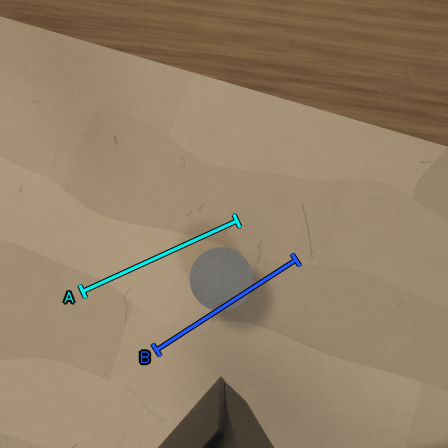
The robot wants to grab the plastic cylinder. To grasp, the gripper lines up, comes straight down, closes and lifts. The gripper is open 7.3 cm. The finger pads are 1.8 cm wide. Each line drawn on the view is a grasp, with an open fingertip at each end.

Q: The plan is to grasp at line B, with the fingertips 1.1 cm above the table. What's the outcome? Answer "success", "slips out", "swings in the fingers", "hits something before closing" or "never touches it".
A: success
